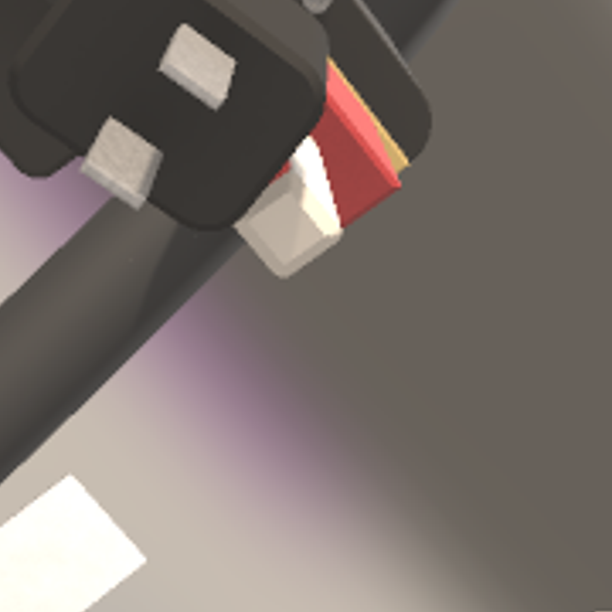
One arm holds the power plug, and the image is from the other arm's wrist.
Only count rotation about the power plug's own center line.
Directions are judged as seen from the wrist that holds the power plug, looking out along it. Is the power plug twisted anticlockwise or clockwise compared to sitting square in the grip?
clockwise

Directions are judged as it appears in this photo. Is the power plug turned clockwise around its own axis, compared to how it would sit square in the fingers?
no

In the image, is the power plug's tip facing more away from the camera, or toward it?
toward

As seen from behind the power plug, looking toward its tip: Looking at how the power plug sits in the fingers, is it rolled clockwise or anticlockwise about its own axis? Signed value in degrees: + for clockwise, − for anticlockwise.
16

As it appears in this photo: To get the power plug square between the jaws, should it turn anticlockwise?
no
